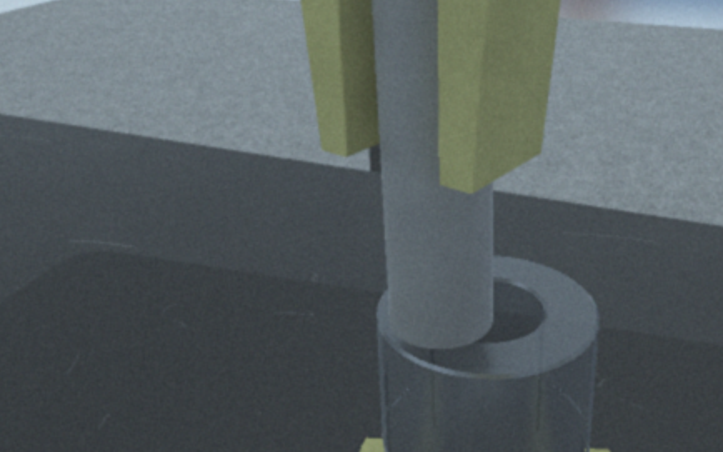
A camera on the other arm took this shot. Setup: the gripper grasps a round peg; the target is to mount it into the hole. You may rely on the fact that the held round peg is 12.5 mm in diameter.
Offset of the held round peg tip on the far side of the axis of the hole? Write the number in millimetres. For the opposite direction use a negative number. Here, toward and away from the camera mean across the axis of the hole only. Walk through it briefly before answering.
Tip at (441, 318), hole at (486, 307)
Gap along the axis ≈ 3.0 mm
Pushed straight in, it lands at (441, 340)
Its miss has a component of 33.0 px nearer to the camera
Scale that way ≈ 4.42 px/mm
Offset = 33.0 / 4.42 = 7.5 mm
=> -7.5

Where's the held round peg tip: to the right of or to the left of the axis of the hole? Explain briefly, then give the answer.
Tip at (441, 318), hole at (486, 307)
Gap along the axis ≈ 3.0 mm
Pushed straight in, it lands at (441, 340)
Its miss has a component of 45.3 px to the left
Scale that way ≈ 7.86 px/mm
Offset = 45.3 / 7.86 = 5.8 mm
=> left

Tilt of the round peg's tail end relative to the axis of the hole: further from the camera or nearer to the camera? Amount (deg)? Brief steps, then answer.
Tip at (441, 318)
30 mm back along its center line: (434, 79)
If it were straight, that would be at (437, 80)
The difference has a component of 0.8 px further from the camera
At about 2.62 px/mm, that's 0.8 / 2.62 = 0.3 mm
Its tail end leans asin(0.3 / 30) = 1° that way, so its tip points nearer to the camera
=> 1° further

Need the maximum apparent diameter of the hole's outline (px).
115

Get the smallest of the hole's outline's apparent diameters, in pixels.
62

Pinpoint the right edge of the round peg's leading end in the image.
(492, 318)

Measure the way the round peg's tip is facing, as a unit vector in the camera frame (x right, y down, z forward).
[0.03, 0.93, 0.37]

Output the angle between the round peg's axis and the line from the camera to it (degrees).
57

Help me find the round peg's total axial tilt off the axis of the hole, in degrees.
1
